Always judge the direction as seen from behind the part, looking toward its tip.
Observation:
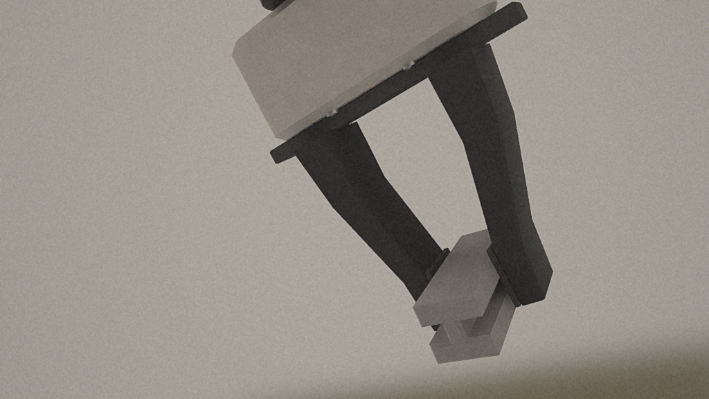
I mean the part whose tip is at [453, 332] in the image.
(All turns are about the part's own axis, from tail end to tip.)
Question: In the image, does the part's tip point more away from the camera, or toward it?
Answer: Toward
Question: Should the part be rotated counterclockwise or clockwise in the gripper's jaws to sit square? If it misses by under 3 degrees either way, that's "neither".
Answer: Clockwise
